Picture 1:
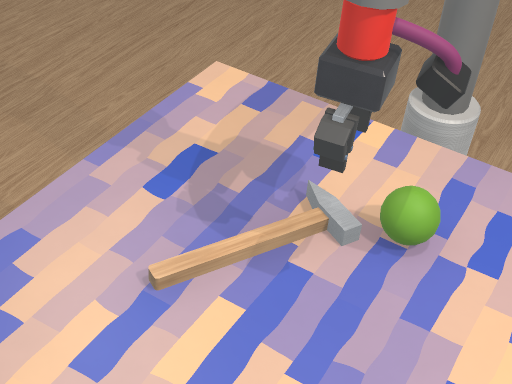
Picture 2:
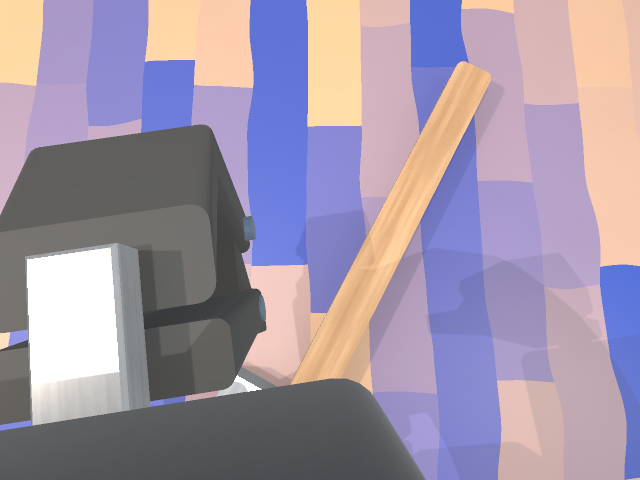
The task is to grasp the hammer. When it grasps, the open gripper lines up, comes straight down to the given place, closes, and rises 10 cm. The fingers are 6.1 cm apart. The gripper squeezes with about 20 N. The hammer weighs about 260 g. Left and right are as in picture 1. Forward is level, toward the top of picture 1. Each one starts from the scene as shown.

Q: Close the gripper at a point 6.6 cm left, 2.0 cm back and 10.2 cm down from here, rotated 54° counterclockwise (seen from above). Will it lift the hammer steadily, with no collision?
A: Yes.

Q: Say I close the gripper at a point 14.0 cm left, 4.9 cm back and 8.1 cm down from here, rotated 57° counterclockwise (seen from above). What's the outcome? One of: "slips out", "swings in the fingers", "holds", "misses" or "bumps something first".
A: misses

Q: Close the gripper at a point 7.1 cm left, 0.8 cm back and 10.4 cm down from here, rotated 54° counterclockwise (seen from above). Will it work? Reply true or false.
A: true

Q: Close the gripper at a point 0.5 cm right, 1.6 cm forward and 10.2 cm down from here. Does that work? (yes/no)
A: yes

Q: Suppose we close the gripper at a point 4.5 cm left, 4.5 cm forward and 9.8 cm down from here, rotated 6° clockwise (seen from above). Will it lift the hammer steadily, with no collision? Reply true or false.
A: false

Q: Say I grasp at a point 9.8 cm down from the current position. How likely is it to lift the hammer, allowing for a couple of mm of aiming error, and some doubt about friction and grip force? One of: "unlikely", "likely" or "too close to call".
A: unlikely

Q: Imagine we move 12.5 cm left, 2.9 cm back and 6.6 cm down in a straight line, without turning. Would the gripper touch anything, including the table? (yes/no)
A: no

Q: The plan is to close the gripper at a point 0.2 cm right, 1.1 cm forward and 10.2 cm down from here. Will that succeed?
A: Yes

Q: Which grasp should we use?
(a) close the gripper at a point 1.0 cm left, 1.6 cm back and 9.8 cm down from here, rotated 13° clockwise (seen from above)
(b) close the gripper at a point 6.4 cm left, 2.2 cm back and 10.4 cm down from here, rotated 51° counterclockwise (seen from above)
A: (b)
